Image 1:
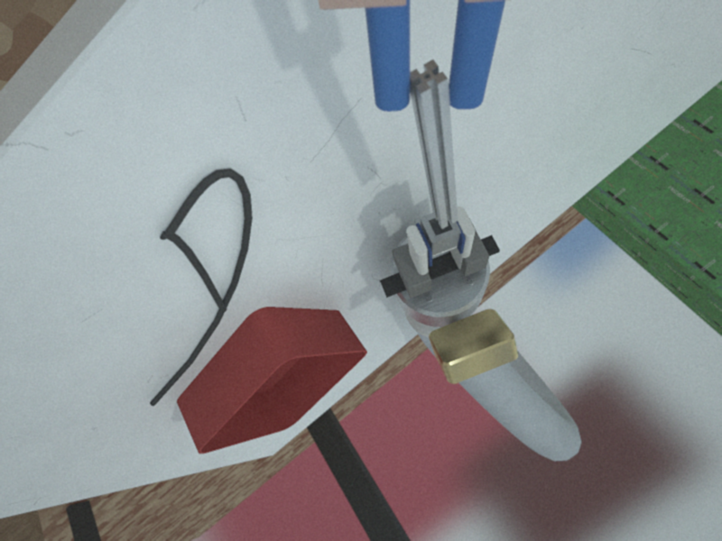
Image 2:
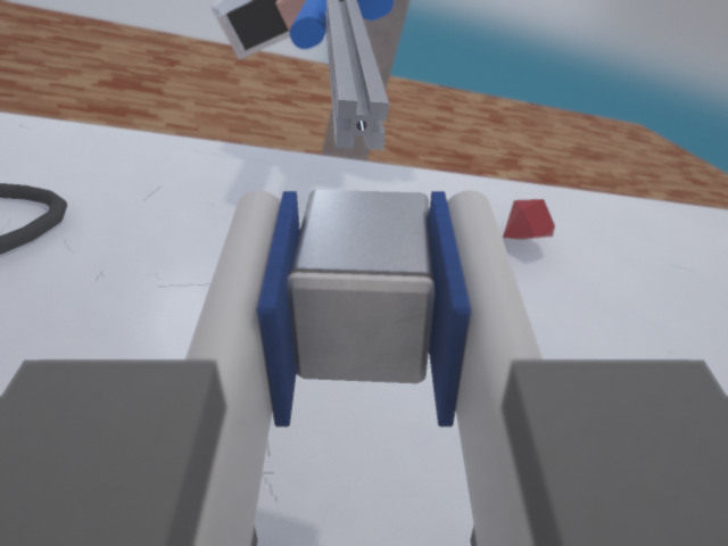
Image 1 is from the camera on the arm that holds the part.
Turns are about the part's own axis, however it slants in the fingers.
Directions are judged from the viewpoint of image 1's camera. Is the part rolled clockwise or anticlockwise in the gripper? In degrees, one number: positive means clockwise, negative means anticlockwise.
-28

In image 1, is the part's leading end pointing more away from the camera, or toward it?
Away

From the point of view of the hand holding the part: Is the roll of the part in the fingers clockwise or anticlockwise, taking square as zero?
Anticlockwise
